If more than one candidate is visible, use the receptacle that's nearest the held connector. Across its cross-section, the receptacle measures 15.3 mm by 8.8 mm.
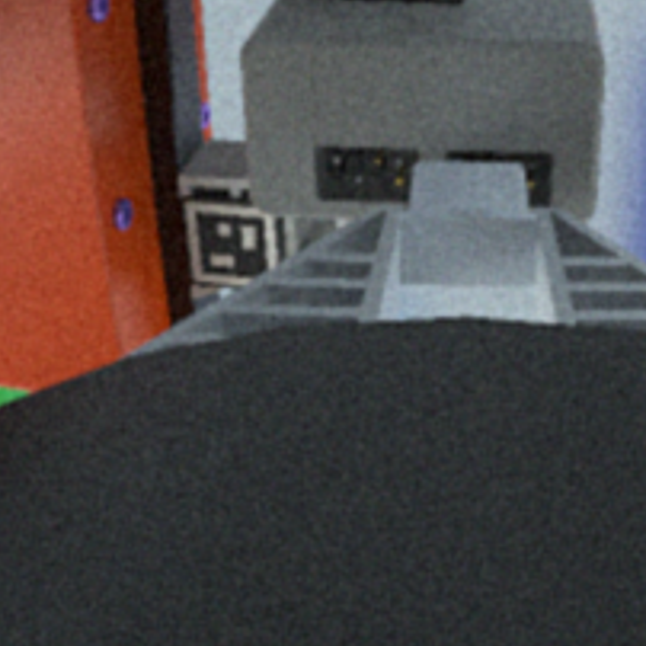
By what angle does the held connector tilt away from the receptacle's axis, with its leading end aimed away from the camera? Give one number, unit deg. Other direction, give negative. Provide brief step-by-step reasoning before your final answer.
If it were straight, the held connector would be seen about 27° from end-on
It's seen about 20° from end-on
Its back end leans 27 - 20 = 7° nearer to the camera, so its leading end points further from the camera
Answer: +7
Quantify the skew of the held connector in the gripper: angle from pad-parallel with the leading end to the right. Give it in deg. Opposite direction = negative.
0
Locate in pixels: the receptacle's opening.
(499, 179)
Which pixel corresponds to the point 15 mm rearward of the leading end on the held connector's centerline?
(468, 231)
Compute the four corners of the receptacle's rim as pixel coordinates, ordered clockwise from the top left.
(445, 149), (554, 152), (552, 208), (445, 205)
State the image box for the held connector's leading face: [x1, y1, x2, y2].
[414, 160, 523, 219]
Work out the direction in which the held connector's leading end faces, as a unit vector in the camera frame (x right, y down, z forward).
[0.00, -0.26, 0.96]
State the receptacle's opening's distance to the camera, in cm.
16.0 cm
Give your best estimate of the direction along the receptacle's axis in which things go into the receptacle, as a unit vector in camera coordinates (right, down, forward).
[0.04, -0.38, 0.93]
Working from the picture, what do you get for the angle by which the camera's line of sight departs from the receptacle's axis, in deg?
26°
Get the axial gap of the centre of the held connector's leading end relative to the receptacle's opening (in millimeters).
2.9 mm
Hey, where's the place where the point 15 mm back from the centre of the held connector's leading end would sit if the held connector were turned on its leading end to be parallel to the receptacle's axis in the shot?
(463, 243)
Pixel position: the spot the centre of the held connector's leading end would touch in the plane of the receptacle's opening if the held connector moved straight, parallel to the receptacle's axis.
(469, 181)
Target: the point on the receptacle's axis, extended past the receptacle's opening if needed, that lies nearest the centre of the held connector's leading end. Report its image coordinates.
(498, 188)
